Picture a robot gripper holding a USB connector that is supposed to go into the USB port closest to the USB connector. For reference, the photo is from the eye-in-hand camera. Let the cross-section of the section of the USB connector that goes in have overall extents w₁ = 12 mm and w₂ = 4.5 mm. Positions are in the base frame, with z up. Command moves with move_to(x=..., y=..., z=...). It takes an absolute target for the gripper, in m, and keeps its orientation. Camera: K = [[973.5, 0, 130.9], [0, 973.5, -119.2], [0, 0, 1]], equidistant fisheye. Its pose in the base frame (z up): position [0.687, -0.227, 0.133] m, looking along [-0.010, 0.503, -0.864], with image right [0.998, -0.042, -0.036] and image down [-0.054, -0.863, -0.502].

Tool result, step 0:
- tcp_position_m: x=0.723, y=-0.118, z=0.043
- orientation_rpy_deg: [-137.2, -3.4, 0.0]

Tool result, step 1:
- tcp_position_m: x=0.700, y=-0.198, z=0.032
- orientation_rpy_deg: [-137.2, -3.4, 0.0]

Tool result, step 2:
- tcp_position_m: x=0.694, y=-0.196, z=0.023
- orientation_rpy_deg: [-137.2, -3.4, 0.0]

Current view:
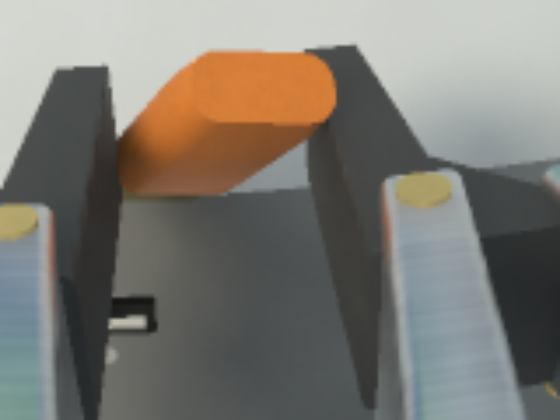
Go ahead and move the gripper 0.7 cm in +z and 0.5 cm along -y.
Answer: move_to(x=0.694, y=-0.201, z=0.030)
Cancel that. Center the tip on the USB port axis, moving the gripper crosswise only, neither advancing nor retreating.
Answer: move_to(x=0.688, y=-0.213, z=0.023)
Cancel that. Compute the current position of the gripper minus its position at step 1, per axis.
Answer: x=-0.006, y=0.002, z=-0.009
